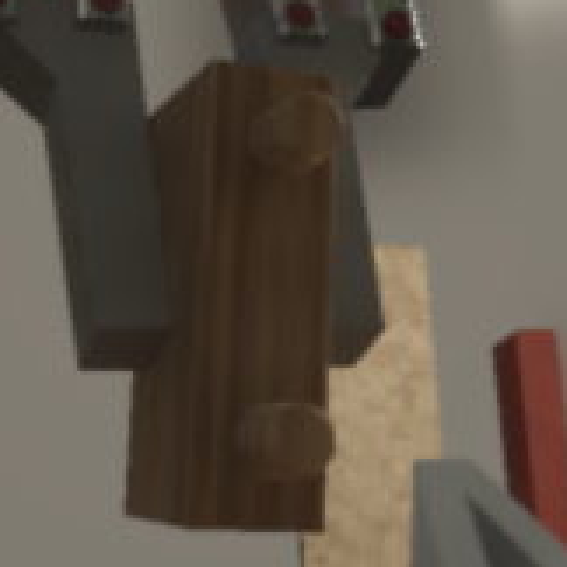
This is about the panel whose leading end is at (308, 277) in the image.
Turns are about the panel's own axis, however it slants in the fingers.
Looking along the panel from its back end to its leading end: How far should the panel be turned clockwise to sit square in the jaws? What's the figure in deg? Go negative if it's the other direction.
4
